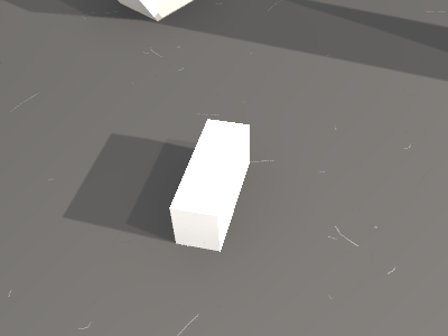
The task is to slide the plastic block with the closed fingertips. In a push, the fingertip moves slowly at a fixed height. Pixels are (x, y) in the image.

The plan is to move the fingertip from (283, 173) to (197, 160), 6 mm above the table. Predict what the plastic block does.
It slides, and turns counterclockwise by about 50° (seen from above).
